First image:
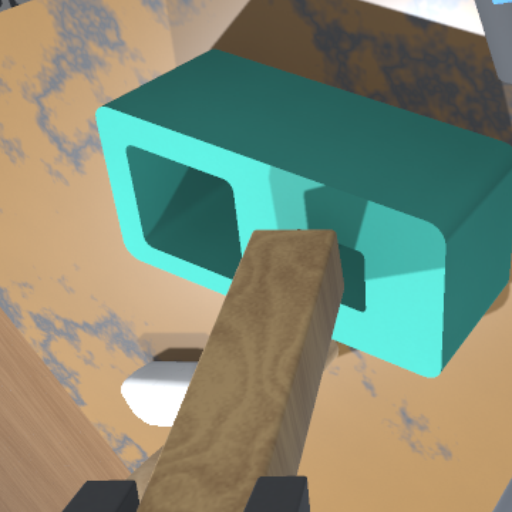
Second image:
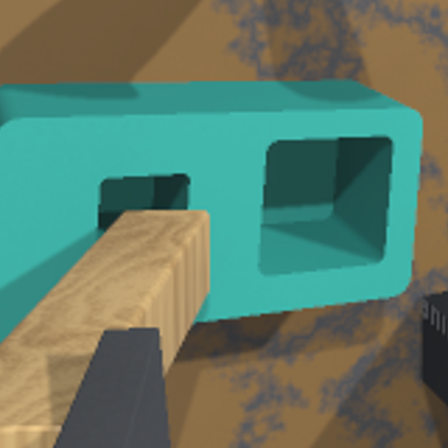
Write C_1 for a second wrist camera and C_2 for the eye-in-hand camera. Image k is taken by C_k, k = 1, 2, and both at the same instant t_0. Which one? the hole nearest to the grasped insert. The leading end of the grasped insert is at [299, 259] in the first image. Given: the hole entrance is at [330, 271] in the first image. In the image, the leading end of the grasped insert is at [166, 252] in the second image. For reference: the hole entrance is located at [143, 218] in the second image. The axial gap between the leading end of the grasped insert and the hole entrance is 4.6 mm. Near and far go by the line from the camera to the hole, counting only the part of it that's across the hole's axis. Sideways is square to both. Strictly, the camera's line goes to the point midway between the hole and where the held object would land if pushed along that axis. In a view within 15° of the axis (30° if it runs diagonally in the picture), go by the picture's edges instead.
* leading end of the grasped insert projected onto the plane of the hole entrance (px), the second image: [161, 243]
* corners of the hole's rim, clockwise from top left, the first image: [294, 227], [364, 253], [366, 313], [299, 287]
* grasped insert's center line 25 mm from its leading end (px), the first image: [266, 360]
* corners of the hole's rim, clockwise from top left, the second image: [100, 178], [190, 173], [184, 256], [94, 265]
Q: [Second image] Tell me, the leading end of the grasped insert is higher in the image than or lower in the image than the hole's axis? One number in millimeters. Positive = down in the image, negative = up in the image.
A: 5
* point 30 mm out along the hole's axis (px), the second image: [182, 280]
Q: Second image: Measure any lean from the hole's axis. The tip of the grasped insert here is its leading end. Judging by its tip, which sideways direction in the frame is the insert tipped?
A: Right
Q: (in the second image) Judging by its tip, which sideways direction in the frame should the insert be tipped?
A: Left
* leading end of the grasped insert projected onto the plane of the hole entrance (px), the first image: [315, 246]
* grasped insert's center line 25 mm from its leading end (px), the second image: [125, 309]
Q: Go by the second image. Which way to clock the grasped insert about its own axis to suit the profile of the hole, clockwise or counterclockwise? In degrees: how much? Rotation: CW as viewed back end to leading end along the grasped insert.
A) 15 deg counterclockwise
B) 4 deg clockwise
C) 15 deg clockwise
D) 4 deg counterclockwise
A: B
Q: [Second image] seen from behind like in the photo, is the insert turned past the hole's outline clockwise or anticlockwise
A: anticlockwise
